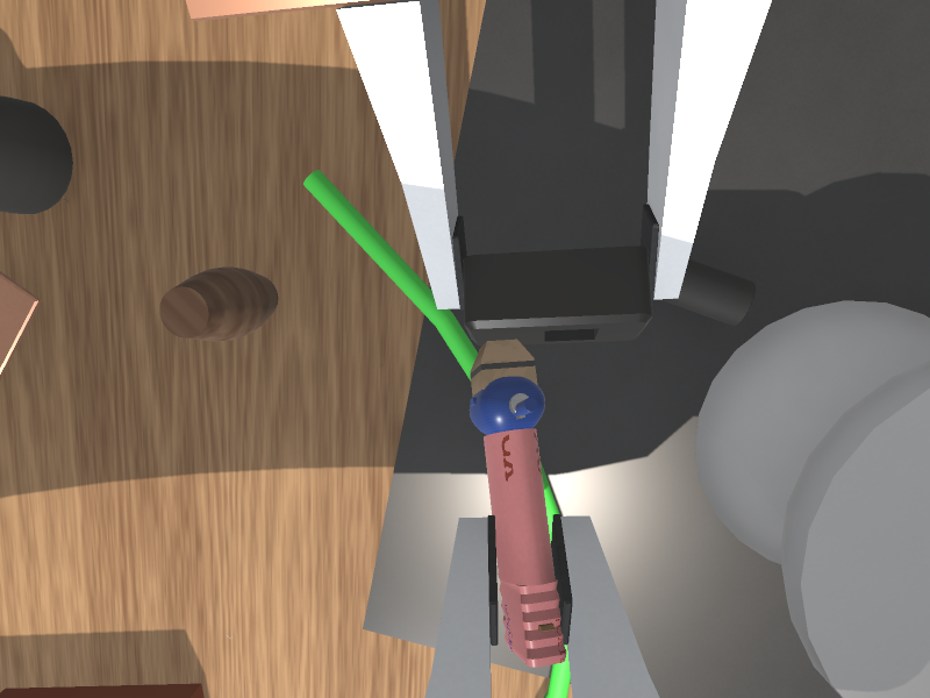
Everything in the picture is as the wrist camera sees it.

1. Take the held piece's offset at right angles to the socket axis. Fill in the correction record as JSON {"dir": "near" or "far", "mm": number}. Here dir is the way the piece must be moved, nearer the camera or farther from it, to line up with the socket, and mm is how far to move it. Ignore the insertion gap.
{"dir": "far", "mm": 21.1}
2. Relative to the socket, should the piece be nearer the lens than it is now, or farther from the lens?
Farther
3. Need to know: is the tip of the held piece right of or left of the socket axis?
left
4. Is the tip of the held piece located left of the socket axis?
yes
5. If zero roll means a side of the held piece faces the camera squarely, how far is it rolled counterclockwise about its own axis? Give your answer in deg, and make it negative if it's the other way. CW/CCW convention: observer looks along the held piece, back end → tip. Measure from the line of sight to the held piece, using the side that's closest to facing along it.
-15
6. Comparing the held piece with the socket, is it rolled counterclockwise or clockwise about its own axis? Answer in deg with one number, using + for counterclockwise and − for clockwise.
-18
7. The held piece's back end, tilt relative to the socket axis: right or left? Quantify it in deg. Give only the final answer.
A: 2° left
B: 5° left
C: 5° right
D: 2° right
C
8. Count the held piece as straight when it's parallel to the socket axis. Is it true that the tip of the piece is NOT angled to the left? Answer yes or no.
no
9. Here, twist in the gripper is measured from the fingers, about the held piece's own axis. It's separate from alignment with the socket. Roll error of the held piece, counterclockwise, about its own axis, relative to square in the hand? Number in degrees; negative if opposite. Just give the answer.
-13
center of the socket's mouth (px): (570, 335)
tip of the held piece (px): (498, 343)
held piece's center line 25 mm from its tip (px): (513, 475)
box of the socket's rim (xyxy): [544, 328, 599, 341]
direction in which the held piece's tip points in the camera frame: [-0.10, -0.98, 0.19]
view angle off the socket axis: 78°
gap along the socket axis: 5.5 mm
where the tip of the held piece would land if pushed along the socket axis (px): (497, 315)
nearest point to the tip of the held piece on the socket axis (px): (571, 359)
